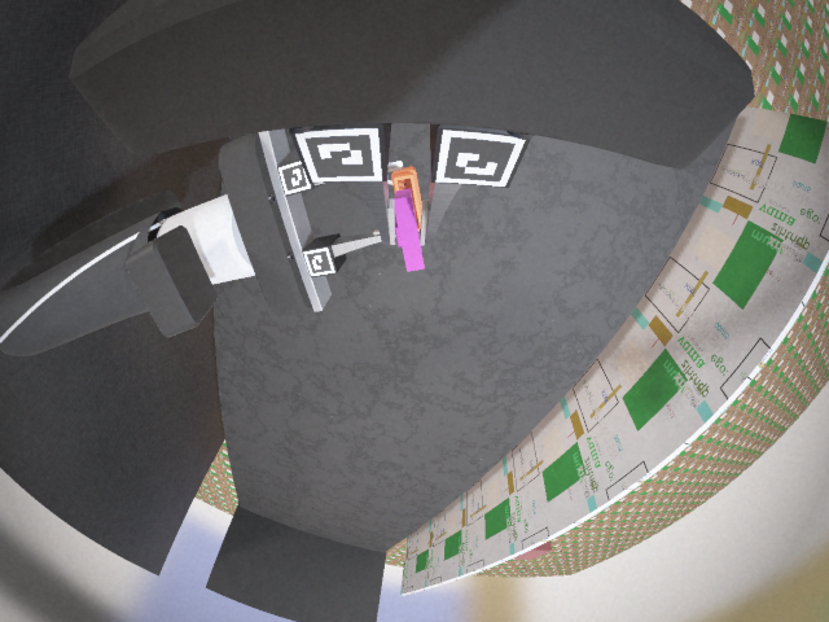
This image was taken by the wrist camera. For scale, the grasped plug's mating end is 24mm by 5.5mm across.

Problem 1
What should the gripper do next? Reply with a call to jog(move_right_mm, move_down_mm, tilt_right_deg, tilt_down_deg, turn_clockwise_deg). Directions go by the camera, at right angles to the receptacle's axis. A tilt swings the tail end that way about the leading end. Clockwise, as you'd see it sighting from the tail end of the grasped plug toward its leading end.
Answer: jog(-0.1, 0.1, 0, 0, 0)
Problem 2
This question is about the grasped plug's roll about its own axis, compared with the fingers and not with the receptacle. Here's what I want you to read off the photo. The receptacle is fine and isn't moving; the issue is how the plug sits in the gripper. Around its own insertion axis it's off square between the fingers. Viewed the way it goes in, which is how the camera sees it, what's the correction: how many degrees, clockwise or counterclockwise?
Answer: 12 degrees clockwise
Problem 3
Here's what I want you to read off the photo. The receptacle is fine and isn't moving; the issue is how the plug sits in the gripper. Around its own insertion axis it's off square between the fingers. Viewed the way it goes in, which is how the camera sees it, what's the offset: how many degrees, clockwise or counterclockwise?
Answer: 12 degrees counterclockwise
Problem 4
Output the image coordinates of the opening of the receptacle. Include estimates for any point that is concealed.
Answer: (408, 204)
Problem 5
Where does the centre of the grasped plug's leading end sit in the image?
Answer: (408, 219)
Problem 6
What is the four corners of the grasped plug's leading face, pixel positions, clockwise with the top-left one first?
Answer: (395, 190), (410, 188), (421, 246), (407, 249)
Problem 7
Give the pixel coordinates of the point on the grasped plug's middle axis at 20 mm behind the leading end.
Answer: (409, 234)
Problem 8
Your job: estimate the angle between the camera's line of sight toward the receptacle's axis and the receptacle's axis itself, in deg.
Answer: 12 degrees
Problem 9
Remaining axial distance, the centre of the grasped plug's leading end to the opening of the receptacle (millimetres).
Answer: Unclear when looking along the axis: probably 25 to 41 mm. A side view would help.
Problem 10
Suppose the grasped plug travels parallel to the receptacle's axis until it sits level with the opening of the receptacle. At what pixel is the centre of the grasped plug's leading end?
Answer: (408, 204)
